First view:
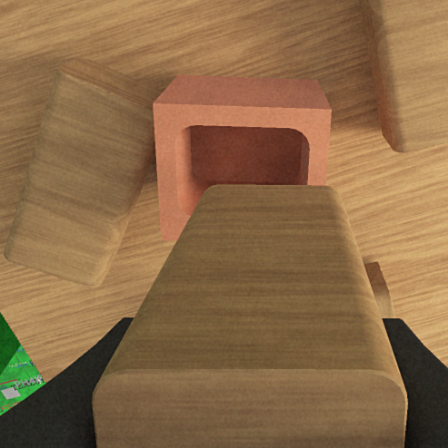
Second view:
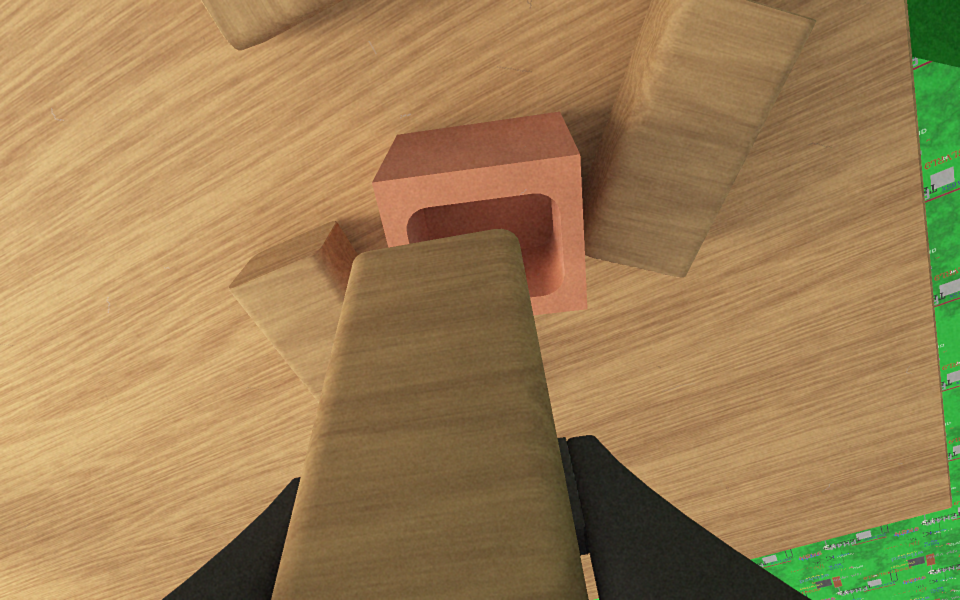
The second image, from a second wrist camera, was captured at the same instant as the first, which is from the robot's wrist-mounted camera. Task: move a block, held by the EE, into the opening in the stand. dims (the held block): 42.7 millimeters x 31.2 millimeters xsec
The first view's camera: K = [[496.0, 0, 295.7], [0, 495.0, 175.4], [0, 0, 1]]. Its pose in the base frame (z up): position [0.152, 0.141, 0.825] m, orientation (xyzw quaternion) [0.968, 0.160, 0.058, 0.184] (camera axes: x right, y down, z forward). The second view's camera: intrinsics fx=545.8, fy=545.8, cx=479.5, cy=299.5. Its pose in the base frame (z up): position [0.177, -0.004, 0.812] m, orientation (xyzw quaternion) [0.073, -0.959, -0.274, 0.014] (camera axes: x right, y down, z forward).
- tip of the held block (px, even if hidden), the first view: [271, 232]
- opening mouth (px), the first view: [242, 174]
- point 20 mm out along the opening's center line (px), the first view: [239, 197]
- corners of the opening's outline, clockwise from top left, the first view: [173, 124], [311, 128], [305, 219], [178, 217]
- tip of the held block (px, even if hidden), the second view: [444, 289]
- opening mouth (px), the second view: [487, 253]
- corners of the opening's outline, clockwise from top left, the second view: [401, 210], [558, 190], [566, 293], [424, 309]
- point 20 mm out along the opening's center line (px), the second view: [487, 285]
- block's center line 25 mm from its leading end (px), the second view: [443, 355]
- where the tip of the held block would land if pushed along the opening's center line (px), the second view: [450, 238]
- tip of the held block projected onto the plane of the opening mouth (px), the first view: [271, 192]
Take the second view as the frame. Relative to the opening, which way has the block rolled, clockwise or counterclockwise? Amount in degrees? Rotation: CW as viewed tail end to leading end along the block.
1.8° counterclockwise
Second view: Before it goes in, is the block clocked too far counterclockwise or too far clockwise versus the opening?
counterclockwise
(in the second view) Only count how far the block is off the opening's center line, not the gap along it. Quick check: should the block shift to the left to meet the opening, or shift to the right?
It should shift to the right.
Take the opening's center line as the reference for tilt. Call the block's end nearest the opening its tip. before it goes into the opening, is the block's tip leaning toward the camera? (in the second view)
yes
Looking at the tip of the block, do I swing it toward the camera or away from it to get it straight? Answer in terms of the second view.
Away
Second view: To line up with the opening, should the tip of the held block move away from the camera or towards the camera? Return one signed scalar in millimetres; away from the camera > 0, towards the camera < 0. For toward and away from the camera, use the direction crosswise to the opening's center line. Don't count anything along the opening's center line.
4.5
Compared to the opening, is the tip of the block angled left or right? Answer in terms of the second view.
Left.
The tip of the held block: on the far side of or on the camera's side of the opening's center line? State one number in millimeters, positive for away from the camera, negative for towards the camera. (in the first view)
6.6
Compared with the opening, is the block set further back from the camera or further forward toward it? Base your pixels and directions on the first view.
Further back
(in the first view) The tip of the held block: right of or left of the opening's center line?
right
